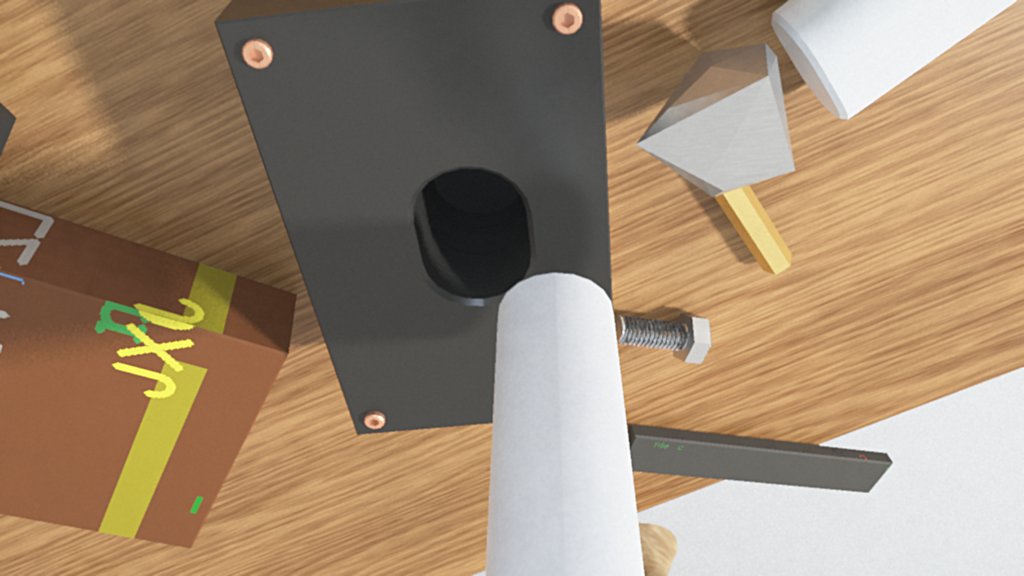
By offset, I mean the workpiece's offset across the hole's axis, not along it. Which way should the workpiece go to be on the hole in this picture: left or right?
left
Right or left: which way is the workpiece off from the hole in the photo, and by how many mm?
Right, 14.9 mm
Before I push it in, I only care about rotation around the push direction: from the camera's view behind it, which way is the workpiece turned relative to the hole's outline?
Clockwise
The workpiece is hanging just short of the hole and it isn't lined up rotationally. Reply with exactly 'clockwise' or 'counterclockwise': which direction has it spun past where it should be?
clockwise
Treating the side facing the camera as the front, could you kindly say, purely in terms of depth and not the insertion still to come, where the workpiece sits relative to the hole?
Behind it
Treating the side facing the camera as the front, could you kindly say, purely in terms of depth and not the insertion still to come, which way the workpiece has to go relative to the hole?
Toward the front
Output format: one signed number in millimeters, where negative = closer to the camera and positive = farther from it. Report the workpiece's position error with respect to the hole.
9.9
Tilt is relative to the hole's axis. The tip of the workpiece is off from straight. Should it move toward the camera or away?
away
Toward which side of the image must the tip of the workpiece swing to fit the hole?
Left
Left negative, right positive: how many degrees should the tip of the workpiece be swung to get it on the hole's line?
-2°
